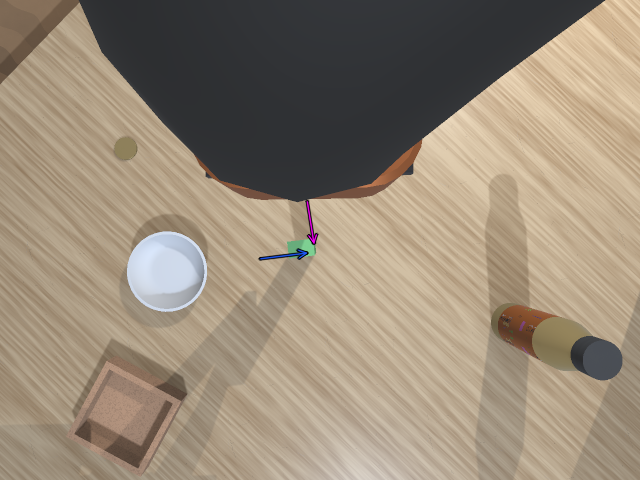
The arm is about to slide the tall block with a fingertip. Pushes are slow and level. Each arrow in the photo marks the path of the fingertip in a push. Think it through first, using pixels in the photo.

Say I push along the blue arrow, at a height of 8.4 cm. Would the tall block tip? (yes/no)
Center of mass: (303, 247)
Path: (260, 258) to (306, 253)
The push is 8.4 cm up, and the edge of the base is 1.1 cm past the center of mass.
Tipping takes table friction over about 0.1, and most tables have more.
Answer: yes
